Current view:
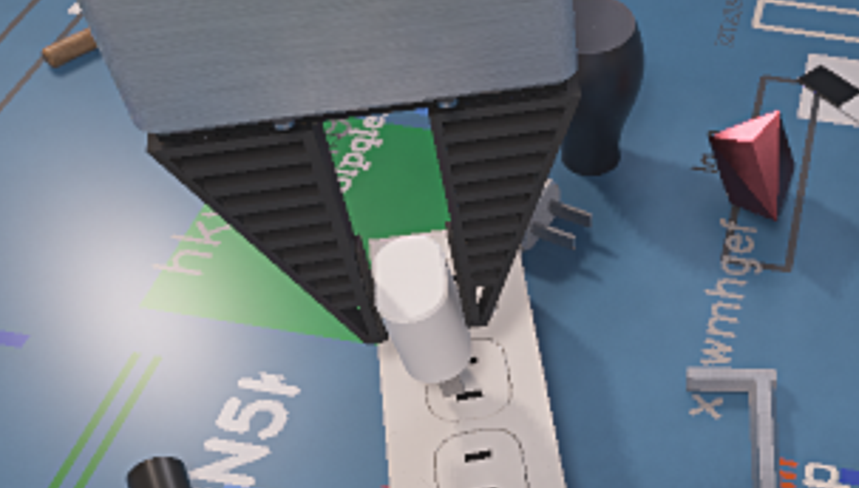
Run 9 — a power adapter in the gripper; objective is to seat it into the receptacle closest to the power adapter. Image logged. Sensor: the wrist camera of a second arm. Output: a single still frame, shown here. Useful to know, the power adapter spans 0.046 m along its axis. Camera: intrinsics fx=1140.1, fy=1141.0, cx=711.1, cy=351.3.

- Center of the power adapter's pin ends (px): (452, 377)
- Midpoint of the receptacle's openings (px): (467, 378)
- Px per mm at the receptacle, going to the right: 3.4
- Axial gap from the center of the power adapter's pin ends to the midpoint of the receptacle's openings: 1.5 mm
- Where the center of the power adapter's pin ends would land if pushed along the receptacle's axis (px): (453, 380)
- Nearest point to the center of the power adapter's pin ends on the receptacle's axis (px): (466, 375)
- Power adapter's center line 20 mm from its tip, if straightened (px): (443, 333)
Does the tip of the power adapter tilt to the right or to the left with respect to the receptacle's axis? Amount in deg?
7° right
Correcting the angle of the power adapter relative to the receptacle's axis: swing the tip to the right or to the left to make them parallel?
Left
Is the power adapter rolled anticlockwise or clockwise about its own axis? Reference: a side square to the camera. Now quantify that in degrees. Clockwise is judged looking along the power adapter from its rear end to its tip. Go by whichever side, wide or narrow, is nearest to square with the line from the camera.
12° clockwise
